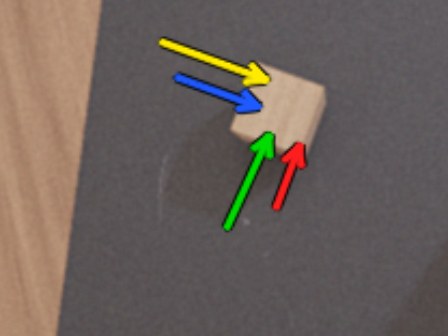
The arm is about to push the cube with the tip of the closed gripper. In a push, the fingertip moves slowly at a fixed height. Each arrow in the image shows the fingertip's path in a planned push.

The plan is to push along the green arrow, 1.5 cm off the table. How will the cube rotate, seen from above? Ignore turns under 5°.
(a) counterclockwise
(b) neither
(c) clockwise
b

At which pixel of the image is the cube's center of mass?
[281, 114]

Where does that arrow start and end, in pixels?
From [227, 227] to [269, 136]
